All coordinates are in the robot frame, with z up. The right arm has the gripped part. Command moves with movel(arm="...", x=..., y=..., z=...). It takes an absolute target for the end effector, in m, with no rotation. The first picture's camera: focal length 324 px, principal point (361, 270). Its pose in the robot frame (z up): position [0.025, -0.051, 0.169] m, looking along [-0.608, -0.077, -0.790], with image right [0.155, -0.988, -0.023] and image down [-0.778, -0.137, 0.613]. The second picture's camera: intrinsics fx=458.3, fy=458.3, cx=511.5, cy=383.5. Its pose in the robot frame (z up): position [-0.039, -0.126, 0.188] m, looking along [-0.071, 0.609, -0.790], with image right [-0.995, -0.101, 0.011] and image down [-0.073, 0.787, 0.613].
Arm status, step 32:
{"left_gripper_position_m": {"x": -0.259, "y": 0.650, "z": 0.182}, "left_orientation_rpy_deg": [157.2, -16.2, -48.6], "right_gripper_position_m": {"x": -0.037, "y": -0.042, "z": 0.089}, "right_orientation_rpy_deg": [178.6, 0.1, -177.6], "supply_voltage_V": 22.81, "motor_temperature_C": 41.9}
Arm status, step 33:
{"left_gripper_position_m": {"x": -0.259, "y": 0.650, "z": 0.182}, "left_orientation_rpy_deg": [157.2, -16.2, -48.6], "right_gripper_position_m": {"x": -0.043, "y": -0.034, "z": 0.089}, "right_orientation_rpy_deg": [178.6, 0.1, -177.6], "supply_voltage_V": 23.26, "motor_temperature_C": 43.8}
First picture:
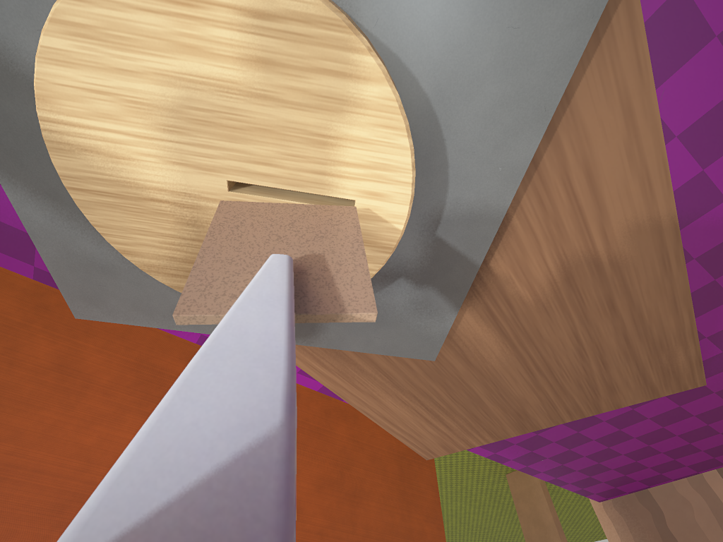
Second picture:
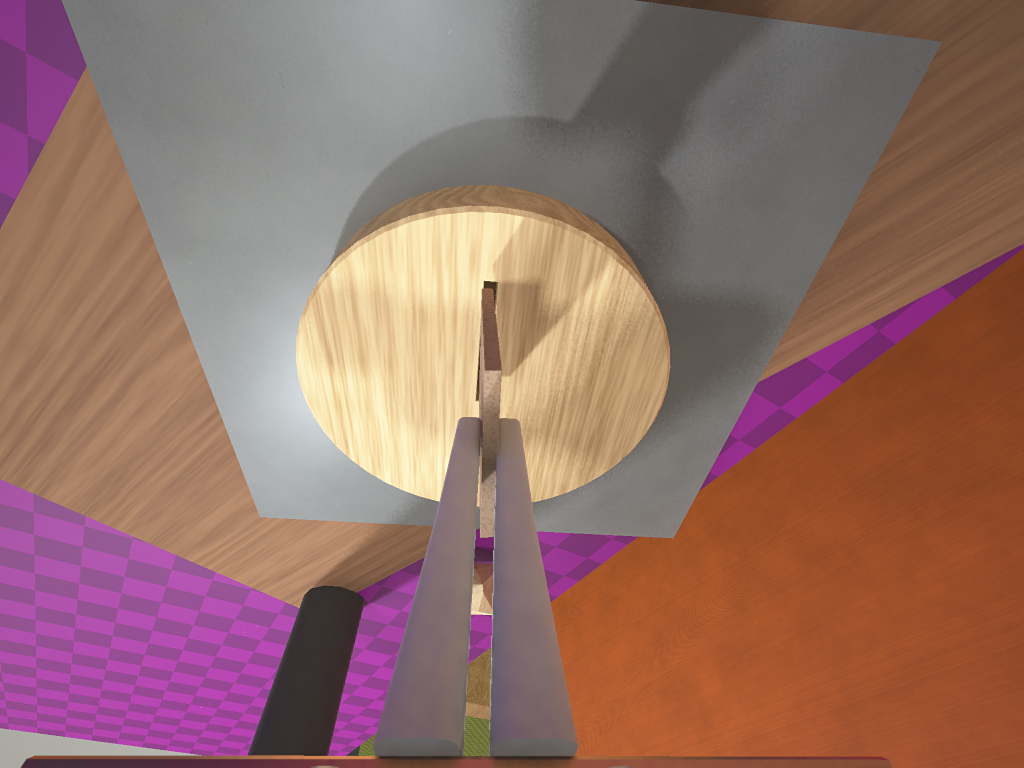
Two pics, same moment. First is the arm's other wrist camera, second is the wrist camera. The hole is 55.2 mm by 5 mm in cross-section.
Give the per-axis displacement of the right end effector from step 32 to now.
{"x": -0.006, "y": 0.008, "z": 0.000}
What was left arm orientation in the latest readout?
[157.2, -16.2, -48.6]
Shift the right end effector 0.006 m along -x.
movel(arm="right", x=-0.049, y=-0.034, z=0.089)
